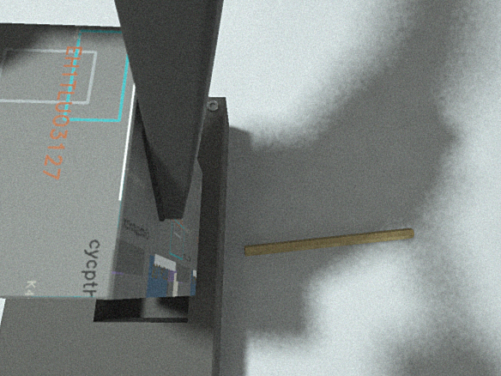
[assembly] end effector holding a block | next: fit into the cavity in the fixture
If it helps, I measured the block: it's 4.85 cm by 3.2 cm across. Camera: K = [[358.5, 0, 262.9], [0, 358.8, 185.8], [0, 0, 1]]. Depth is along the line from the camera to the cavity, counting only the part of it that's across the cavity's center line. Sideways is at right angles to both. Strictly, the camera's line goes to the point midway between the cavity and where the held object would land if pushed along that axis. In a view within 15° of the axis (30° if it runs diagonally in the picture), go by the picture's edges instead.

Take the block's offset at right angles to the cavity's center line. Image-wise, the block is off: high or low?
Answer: High
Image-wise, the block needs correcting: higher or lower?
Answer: Lower
